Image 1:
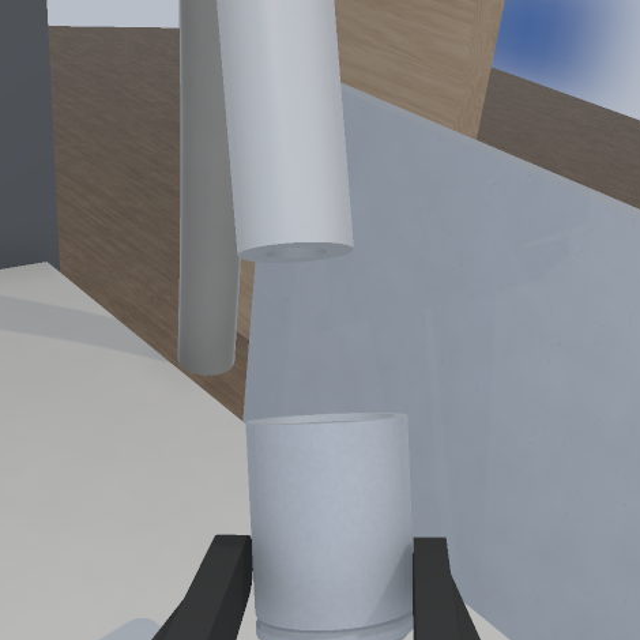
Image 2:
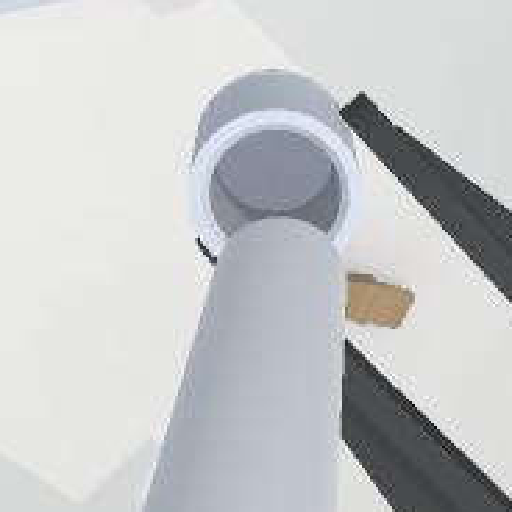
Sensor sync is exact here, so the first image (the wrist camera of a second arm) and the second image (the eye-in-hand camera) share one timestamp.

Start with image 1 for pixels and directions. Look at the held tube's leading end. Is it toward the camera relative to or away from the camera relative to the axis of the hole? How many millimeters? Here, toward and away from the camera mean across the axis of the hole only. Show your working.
Image 1: tip at [296, 253], hole at [327, 418]
Image 2: tip at [280, 280], hole at [275, 196]
Let g be the gap along the axis, d the offset away from image 1's camera, and s the offset to the right in image 1
s ≈ -3.4 mm
In image 1 it looks 23.8 mm out along the axis: 1.0 g + 0.06 d = 23.8
In image 2 it looks 0.3 mm across the axis (right is positive): -0.72 d + 0.7 s = 0.3
Solving: g = 24.0 mm, d = -3.7 mm
Answer: toward, 3.7 mm
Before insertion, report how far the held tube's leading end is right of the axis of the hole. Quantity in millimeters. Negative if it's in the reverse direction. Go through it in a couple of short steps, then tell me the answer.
Tip at [296, 253], hole at [327, 418]
Gap along the axis ≈ 24.1 mm
Pushed straight in, it lands at [304, 420]
Its miss has a component of 23.2 px left
Scale that way ≈ 6.84 px/mm
Offset = 23.2 / 6.84 = 3.4 mm
Answer: -3.4
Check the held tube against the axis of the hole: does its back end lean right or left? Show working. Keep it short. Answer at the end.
Tip at [296, 253]
30 mm back along its center line: [279, 42]
If it were straight, that would be at [286, 38]
The difference has a component of 7.3 px left
At about 7.12 px/mm, that's 7.3 / 7.12 = 1.0 mm
Its back end leans asin(1.0 / 30) = 2° that way, so its tip points right
Answer: left
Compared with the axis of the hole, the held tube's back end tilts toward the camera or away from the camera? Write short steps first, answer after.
Tip at [296, 253]
30 mm back along its center line: [279, 42]
If it were straight, that would be at [286, 38]
The difference has a component of 3.4 px away from the camera
At about 2.59 px/mm, that's 3.4 / 2.59 = 1.3 mm
Its back end leans asin(1.3 / 30) = 2° that way, so its tip points toward the camera
Answer: away
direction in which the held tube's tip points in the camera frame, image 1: [0.08, 1.00, 0.02]
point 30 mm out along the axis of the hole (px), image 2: [277, 254]
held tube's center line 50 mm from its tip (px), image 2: [257, 420]
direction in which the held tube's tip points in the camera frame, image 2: [-0.02, -0.33, 0.95]
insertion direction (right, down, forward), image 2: [-0.08, -0.33, 0.94]
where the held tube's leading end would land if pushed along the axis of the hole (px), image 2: [278, 231]
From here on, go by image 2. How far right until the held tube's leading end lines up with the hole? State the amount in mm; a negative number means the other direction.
-0.3
